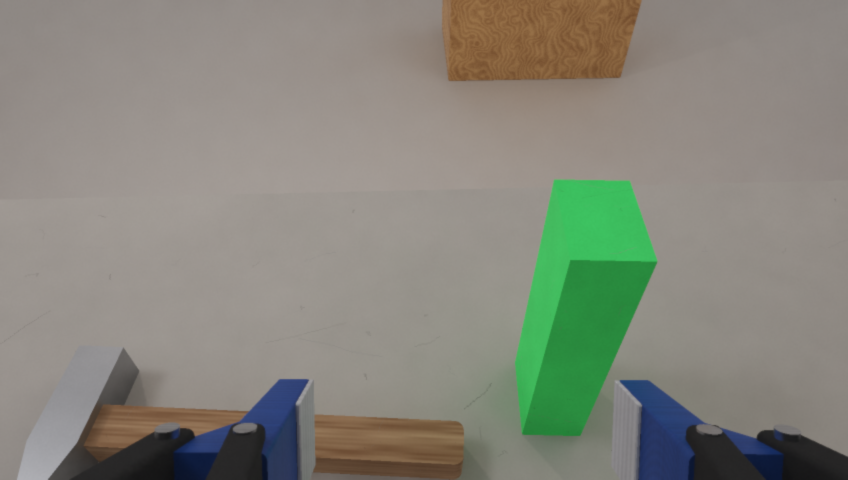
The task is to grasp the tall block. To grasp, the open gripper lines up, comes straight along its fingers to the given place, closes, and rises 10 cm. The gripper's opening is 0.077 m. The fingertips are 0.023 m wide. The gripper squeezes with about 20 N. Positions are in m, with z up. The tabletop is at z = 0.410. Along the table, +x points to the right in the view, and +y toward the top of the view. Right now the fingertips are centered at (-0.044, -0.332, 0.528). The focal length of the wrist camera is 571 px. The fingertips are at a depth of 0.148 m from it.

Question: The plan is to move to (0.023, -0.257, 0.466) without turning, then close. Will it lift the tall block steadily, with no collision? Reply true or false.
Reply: true
